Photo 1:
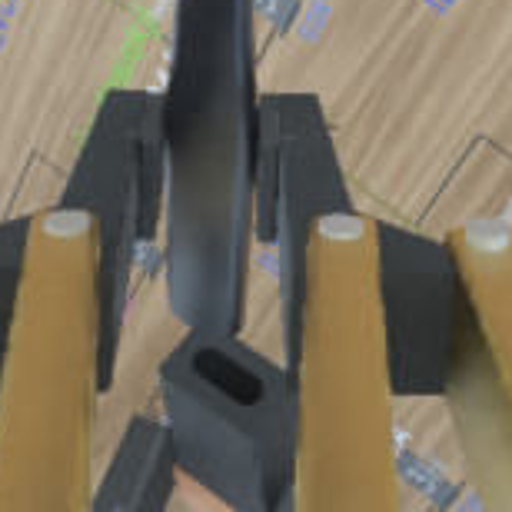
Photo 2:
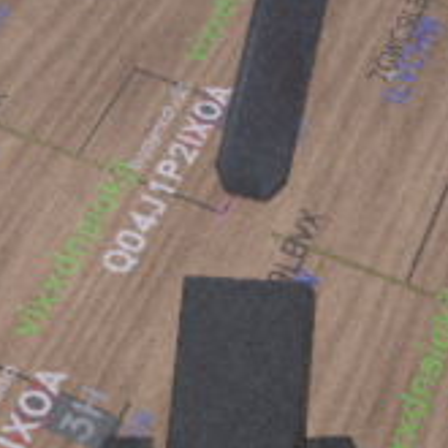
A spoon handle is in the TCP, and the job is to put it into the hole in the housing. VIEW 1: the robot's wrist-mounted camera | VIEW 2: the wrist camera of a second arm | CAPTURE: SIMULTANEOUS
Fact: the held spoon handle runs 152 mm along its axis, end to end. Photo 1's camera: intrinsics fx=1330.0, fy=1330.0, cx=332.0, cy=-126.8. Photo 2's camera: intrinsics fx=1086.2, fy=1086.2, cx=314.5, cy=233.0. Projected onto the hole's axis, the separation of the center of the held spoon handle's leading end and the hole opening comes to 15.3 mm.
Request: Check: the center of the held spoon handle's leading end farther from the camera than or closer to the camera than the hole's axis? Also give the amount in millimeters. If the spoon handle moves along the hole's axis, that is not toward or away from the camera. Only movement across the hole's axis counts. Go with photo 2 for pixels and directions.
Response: Closer, 0.4 mm
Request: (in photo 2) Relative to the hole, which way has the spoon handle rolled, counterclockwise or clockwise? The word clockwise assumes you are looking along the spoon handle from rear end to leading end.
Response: Counterclockwise
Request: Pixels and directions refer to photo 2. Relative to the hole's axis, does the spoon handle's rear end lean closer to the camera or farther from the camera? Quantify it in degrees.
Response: Closer, 1 degree
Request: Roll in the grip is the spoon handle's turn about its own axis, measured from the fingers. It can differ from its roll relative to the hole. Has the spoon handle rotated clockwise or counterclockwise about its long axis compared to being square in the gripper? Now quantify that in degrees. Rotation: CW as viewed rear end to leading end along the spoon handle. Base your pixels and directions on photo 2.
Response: Clockwise, 22 degrees
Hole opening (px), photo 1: [227, 375]
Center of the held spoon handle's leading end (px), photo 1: [205, 324]
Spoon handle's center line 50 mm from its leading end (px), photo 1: [210, 151]
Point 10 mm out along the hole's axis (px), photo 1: [222, 345]
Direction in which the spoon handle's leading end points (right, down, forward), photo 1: [-0.08, 0.70, 0.71]
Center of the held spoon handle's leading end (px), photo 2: [246, 197]
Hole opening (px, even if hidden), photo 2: [251, 285]
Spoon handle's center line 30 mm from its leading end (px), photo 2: [282, 38]
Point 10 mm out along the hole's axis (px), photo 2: [256, 228]
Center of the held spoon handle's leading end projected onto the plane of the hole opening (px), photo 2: [238, 283]
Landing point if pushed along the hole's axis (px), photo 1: [214, 372]
